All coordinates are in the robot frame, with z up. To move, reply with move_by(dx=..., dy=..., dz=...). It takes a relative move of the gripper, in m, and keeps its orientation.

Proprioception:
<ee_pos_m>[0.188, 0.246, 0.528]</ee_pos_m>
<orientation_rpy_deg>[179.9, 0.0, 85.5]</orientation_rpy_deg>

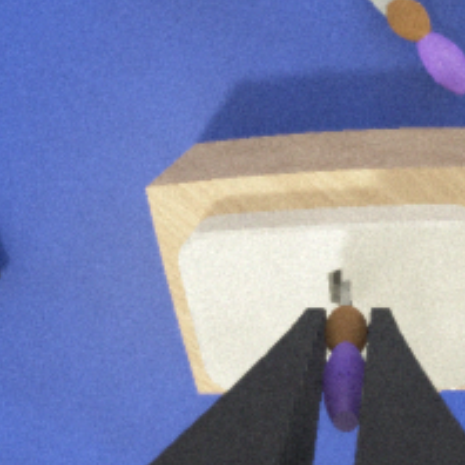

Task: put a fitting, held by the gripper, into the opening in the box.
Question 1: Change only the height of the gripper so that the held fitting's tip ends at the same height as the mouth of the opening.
move_by(dx=0.000, dy=0.000, dz=0.000)
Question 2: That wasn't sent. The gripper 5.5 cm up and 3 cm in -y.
move_by(dx=0.000, dy=-0.030, dz=0.055)
